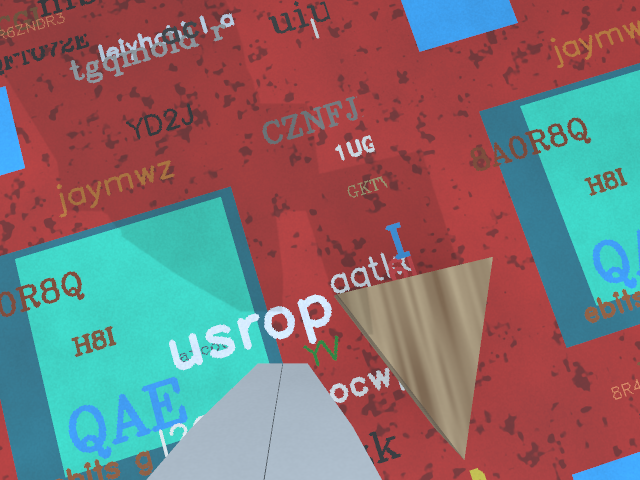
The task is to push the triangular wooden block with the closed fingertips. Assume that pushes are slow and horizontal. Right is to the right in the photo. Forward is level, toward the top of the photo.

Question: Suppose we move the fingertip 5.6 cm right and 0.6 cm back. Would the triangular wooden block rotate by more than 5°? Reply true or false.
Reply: true
